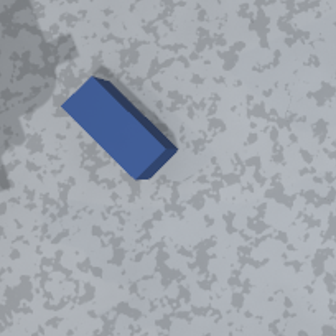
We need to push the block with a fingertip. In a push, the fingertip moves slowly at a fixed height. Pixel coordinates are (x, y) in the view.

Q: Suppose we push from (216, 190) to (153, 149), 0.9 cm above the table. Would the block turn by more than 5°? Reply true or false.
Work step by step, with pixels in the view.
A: In the view, it goes mostly left.
The center of mass is at (121, 128).
The push's line passes through the center of mass.
Pushing left, through the center of mass, slides it with almost no turn.
Answer: false
